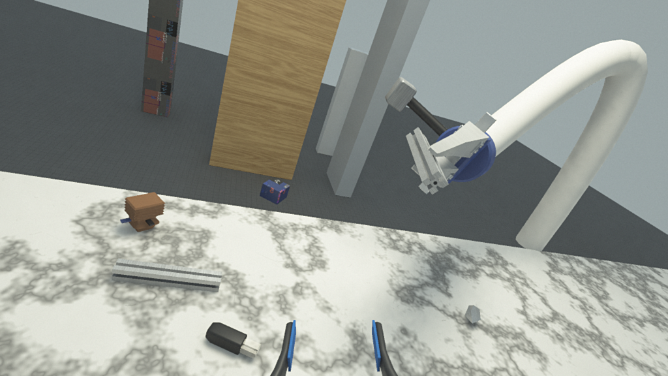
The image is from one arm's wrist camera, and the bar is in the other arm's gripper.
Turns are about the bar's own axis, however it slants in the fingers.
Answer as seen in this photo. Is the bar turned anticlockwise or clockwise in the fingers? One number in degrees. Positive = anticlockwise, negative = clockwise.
-17
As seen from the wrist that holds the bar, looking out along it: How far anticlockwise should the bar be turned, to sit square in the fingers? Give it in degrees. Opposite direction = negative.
-17
